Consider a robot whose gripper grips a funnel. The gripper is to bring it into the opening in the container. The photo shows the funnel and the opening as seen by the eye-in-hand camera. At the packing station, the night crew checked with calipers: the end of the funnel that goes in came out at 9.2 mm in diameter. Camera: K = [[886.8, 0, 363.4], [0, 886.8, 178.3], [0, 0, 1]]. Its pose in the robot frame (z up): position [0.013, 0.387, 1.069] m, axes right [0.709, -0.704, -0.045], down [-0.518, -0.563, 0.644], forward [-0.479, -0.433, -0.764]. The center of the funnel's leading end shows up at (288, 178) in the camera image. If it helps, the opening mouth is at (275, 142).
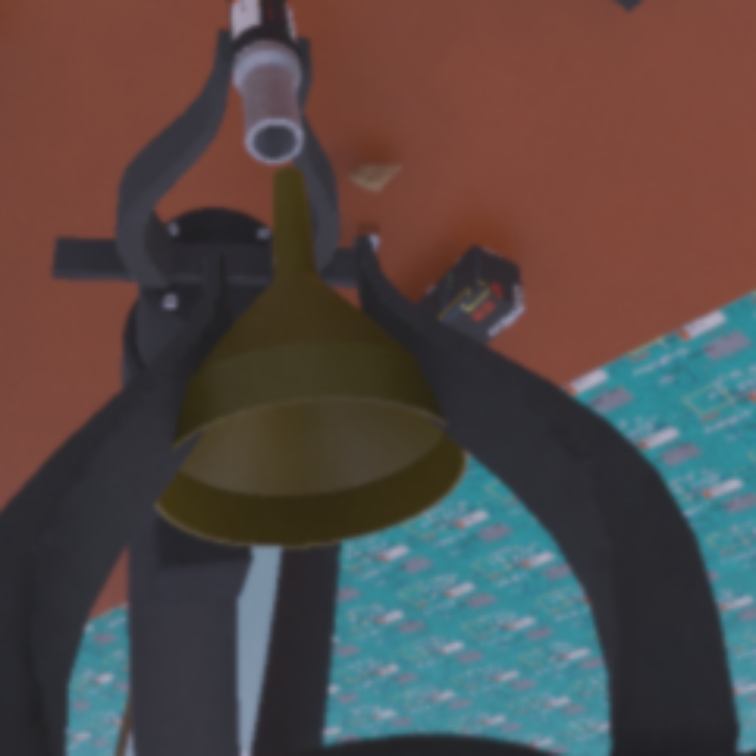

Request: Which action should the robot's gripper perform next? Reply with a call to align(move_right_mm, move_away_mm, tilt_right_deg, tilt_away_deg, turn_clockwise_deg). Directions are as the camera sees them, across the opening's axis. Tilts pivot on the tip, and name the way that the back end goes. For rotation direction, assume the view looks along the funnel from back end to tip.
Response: align(-2.0, -5.2, 2, -4, 0)
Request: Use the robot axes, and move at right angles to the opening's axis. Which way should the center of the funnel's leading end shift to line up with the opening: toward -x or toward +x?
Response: +x
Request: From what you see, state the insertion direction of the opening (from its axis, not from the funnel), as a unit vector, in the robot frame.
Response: [-0.12, 0.15, -0.98]
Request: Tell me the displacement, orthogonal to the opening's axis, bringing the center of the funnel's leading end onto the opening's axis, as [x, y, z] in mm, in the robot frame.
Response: [2.1, 5.1, 0.5]
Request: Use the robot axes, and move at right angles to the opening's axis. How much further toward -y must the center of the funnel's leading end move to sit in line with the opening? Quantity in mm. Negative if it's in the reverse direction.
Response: -5
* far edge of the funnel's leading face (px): (289, 189)
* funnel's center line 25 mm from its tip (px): (295, 263)
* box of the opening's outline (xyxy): [252, 124, 297, 159]
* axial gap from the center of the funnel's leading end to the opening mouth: 7 mm
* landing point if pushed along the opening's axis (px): (285, 158)
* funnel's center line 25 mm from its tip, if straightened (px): (298, 257)
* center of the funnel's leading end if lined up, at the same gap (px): (277, 161)
